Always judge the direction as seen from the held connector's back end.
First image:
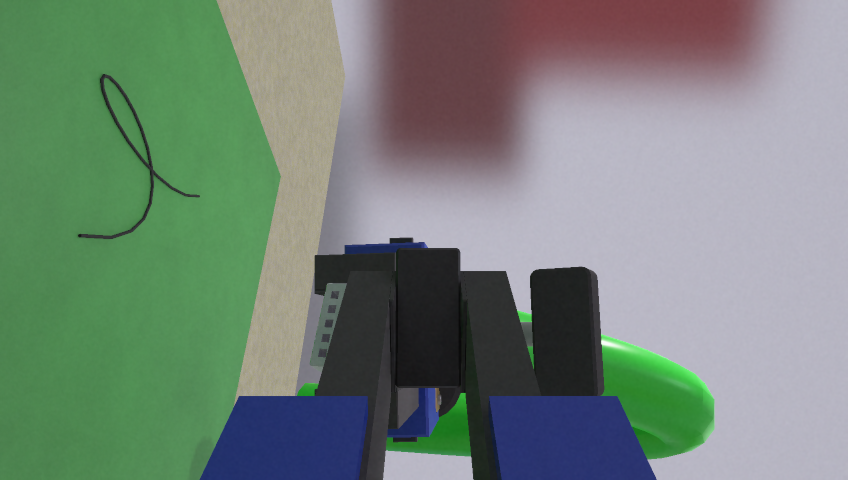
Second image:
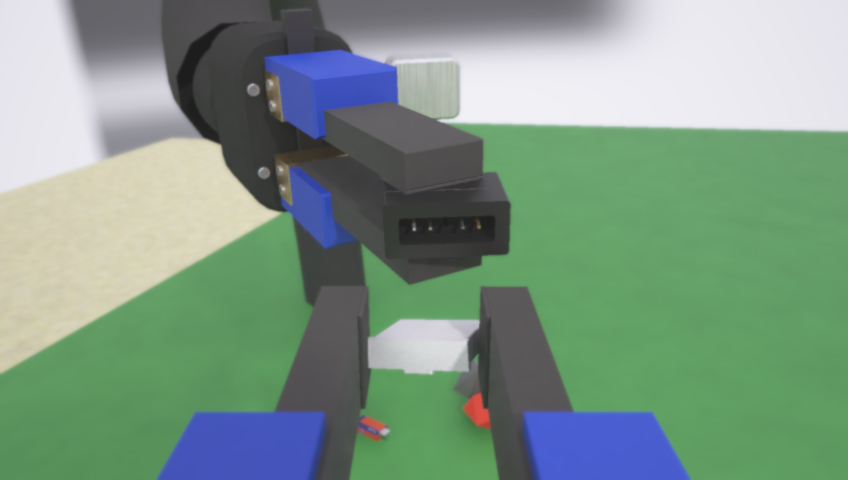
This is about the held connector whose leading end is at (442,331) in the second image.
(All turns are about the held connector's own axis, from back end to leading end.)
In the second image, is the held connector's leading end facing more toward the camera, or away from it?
Away
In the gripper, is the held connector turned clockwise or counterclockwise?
Counterclockwise
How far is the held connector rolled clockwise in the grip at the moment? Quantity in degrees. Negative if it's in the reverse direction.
-4.3
